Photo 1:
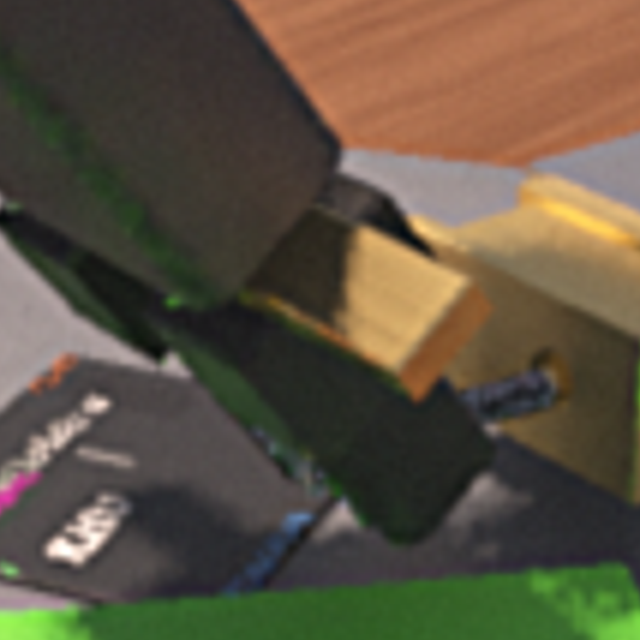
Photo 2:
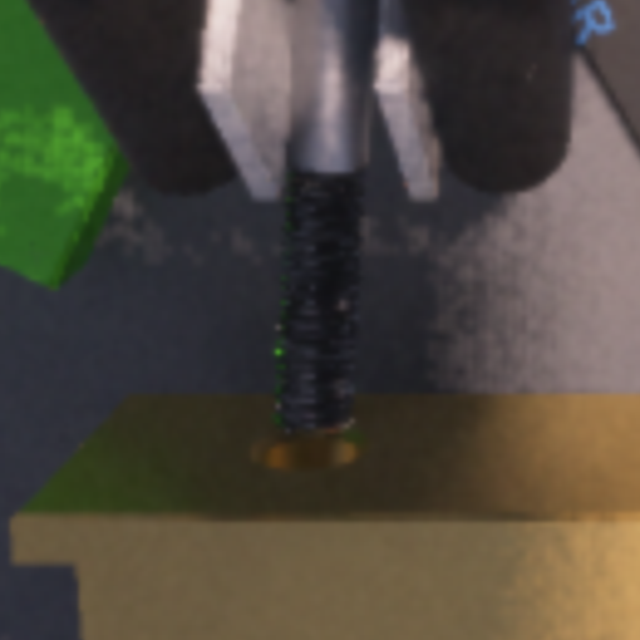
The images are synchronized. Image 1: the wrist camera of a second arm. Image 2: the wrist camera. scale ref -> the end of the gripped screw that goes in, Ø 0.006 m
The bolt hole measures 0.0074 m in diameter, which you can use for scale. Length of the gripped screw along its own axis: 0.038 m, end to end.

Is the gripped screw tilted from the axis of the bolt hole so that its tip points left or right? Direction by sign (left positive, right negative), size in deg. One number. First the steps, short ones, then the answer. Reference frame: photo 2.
Tip at [312, 421]
30 mm back along its center line: [335, 22]
If it were straight, that would be at [292, 20]
The difference has a component of 41.9 px right
At about 14.38 px/mm, that's 41.9 / 14.38 = 2.9 mm
Its rear end leans asin(2.9 / 30) = 6° that way, so its tip points left
Answer: +6

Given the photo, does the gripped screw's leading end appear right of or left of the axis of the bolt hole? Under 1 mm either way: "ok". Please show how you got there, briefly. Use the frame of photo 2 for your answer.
Tip at [312, 421], bolt hole at [310, 447]
Gap along the axis ≈ 1.6 mm
Pushed straight in, it lands at [313, 442]
Its miss has a component of 3.2 px right
Scale that way ≈ 13.77 px/mm
Offset = 3.2 / 13.77 = 0.2 mm
Answer: ok
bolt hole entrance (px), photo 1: [551, 378]
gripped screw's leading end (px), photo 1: [542, 389]
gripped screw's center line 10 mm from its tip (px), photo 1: [484, 405]
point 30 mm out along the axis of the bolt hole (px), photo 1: [386, 436]
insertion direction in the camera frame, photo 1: [0.80, -0.30, 0.51]
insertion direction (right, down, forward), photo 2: [0.00, 0.98, 0.21]
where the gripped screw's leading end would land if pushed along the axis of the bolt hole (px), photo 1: [550, 386]
